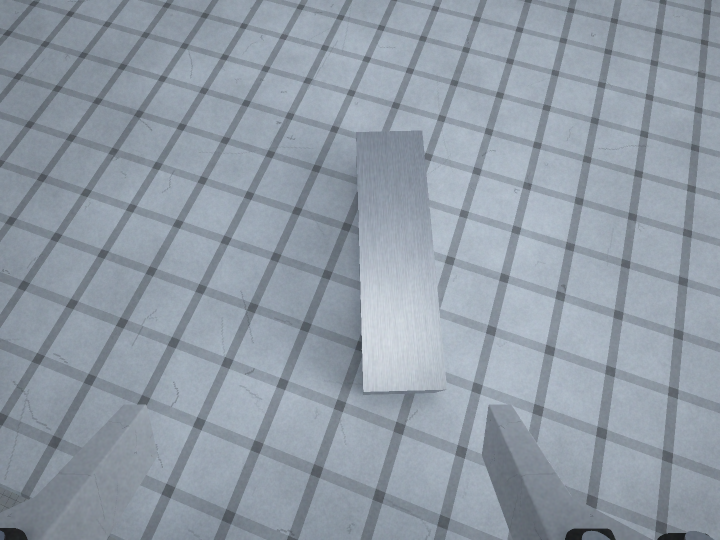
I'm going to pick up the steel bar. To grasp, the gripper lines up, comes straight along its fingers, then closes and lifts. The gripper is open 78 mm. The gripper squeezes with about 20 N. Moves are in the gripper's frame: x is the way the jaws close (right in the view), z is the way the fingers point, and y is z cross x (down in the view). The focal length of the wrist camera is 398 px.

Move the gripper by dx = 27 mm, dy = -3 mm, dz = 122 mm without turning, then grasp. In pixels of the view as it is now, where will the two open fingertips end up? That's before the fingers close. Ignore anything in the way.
(318, 254) and (468, 254)

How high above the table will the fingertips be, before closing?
12 mm

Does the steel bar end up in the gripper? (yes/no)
yes
